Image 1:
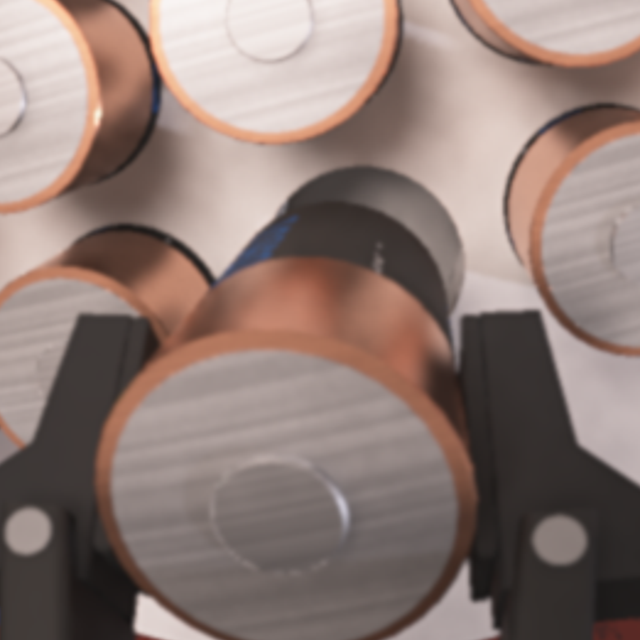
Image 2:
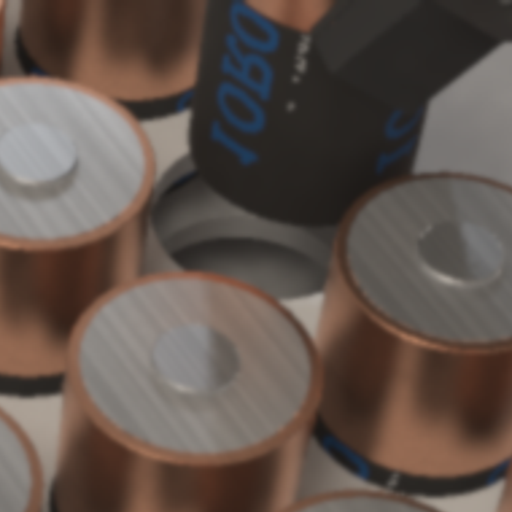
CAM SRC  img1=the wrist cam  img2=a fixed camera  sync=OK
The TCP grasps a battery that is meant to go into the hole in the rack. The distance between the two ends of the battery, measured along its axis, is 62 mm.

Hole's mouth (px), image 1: (363, 266)
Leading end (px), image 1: (336, 309)
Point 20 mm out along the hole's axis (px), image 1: (355, 300)
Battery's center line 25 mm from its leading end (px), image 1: (320, 367)
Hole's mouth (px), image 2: (263, 216)
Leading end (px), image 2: (301, 146)
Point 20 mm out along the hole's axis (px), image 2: (281, 117)
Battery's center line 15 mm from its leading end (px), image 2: (316, 67)
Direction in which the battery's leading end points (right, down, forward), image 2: [-0.03, 0.58, 0.81]
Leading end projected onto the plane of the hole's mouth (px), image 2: (285, 228)
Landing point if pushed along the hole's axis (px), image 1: (344, 280)
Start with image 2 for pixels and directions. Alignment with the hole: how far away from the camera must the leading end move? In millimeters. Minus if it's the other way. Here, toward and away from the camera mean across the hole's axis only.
1.7
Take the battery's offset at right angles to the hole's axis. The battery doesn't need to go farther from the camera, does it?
Yes, it does.
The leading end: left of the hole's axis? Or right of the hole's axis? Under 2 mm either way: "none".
Right
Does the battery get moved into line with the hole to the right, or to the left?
left
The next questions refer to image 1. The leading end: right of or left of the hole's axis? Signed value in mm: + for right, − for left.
-3.1
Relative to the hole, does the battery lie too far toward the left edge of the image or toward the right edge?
It lies too far toward the left edge.
